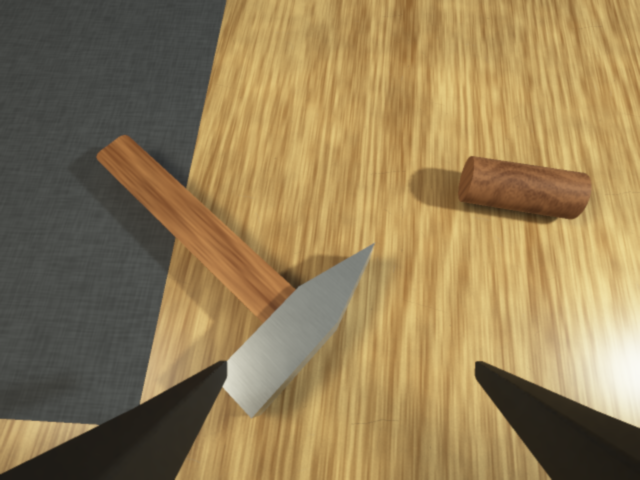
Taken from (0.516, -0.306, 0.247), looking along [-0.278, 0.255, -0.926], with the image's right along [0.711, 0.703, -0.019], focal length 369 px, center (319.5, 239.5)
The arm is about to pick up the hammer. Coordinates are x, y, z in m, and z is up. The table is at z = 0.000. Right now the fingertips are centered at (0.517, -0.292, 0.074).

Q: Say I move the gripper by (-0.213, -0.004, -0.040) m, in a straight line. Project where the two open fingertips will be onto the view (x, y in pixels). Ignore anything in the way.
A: (43, 150) and (197, 149)

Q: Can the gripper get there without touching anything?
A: Yes

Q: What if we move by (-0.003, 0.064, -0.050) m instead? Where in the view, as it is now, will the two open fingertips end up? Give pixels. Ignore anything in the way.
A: (323, 290) and (502, 290)

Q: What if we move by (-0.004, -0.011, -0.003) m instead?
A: (204, 379) and (450, 380)
